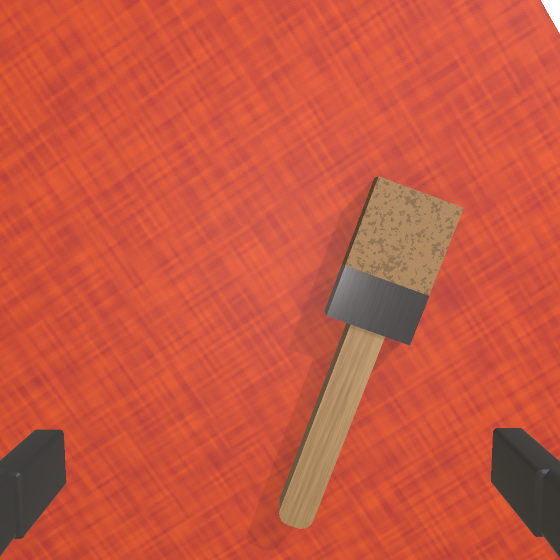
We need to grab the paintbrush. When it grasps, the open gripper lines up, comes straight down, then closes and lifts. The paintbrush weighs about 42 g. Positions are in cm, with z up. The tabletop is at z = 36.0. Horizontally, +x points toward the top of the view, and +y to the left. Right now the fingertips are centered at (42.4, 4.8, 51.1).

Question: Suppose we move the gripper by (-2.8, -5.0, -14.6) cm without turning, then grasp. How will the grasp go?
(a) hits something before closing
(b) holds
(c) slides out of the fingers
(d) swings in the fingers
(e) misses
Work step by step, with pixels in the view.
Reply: Open fingertips: (279, 384) and (476, 383)
Their height above the table: 0.6 cm
Way in: clear.
The fingers overlap it by 0.6 cm from their tips.
Width at the pads: 1.9 cm
Once gripped, the pads press on it about 5° from head-on.
Weight: about 42 g
Center of mass: (365, 330), 3.0 cm horizontally from the middle of where it's gripped
The pads can hold that.
Answer: b
